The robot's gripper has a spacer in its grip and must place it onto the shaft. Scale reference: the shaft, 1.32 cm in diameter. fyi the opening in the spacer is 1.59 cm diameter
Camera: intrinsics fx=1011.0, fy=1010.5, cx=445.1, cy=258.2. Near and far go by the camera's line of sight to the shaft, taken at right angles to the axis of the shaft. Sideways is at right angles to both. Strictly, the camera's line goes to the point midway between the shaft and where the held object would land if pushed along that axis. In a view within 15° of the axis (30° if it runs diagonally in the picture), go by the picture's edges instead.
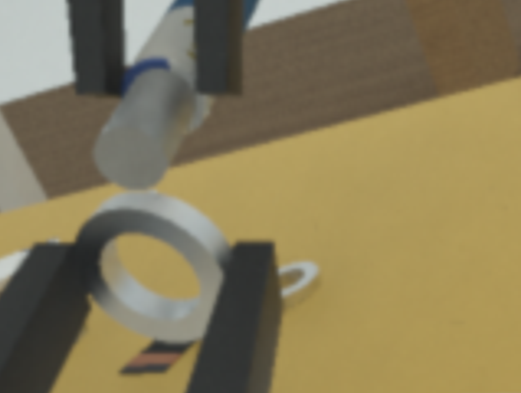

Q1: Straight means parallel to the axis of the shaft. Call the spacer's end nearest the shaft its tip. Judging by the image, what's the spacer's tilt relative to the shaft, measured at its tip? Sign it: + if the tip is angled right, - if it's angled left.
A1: 9.8°
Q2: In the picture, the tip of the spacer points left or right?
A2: right
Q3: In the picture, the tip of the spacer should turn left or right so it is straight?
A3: left
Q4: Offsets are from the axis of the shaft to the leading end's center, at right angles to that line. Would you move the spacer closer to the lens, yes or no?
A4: No
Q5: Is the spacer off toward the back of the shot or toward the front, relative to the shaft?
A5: Toward the front
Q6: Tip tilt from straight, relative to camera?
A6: 6.8° toward the camera.
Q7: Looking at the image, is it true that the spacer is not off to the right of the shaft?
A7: No
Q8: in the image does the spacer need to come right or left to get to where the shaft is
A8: left
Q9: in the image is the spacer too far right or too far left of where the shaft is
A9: too far right
